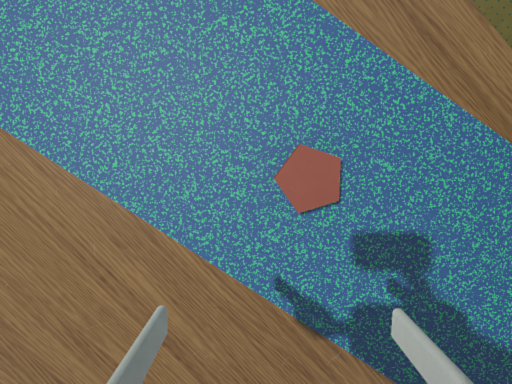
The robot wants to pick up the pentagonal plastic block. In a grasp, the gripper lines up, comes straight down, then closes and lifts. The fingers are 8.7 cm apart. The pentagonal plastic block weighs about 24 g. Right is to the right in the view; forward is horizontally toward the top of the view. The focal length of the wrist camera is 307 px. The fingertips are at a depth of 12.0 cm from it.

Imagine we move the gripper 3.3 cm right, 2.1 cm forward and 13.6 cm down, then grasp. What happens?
A finger catches its edge, and pushes it aside.

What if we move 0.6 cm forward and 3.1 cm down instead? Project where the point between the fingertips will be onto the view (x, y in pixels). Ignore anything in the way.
(274, 275)

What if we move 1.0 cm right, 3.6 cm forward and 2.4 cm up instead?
(319, 248)

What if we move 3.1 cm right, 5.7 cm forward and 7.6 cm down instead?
(321, 168)

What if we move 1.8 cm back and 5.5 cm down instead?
(271, 299)
